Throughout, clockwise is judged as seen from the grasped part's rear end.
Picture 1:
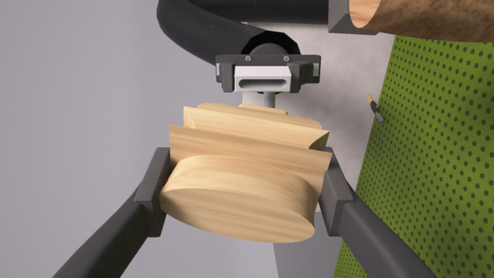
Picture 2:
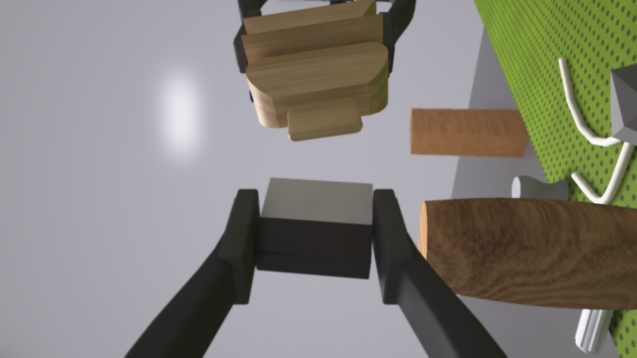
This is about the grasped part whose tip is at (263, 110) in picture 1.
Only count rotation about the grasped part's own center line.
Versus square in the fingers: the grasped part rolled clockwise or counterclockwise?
clockwise
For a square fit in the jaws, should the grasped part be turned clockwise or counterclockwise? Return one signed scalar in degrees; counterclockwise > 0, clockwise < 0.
6
